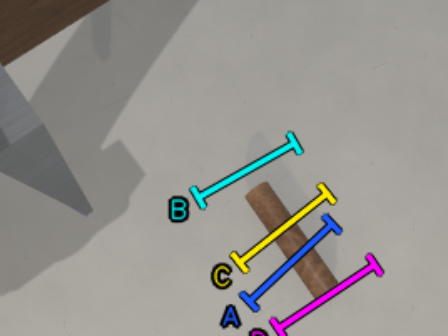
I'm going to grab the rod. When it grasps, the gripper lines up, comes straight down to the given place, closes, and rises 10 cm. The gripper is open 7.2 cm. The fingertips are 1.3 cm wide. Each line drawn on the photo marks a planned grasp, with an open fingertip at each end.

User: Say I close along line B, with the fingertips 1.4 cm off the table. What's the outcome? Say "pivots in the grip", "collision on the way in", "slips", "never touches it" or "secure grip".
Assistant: never touches it
